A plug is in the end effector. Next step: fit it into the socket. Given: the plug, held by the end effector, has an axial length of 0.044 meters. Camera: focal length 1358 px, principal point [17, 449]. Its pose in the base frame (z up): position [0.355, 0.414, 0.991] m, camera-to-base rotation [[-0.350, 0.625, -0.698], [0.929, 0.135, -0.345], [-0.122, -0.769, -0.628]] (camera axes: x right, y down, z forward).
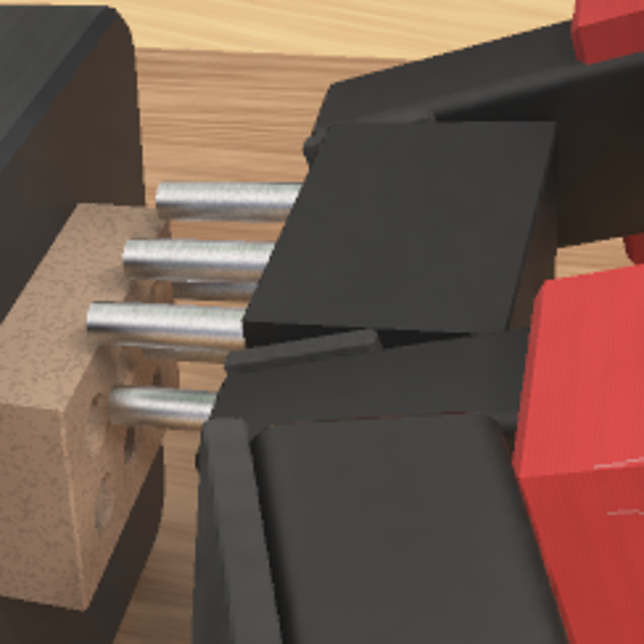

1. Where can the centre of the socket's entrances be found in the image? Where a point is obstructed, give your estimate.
[130, 404]

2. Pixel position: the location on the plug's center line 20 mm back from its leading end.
[306, 308]

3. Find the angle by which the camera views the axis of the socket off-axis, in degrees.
74

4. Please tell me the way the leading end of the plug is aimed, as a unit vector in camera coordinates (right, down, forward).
[-0.89, -0.09, 0.44]

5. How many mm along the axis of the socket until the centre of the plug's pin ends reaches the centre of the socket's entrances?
1.5 mm

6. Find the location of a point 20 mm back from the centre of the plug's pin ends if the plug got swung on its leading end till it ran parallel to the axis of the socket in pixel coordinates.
[308, 317]

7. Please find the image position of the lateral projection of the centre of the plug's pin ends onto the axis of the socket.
[141, 405]

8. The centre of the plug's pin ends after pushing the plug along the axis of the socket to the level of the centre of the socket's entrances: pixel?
[127, 298]

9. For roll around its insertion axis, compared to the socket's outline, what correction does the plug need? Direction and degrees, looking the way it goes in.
Clockwise 4°

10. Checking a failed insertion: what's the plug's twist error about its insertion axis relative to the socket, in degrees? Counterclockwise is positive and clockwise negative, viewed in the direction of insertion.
4°

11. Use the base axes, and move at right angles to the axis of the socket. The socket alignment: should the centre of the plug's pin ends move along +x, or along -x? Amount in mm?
2.3 mm +x

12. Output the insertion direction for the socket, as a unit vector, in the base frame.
[0.00, -1.00, 0.00]

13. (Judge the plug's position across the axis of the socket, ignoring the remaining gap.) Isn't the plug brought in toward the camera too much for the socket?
Yes

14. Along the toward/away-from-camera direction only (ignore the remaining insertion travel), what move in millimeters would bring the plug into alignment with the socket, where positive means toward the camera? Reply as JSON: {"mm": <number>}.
{"mm": -6.7}

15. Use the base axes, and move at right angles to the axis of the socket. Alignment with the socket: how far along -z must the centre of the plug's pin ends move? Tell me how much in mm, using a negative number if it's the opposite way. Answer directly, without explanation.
+14.1

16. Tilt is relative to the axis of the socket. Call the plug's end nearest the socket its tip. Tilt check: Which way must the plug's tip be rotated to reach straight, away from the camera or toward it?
The tip must be rotated 6° toward the camera.

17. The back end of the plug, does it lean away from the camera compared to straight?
No
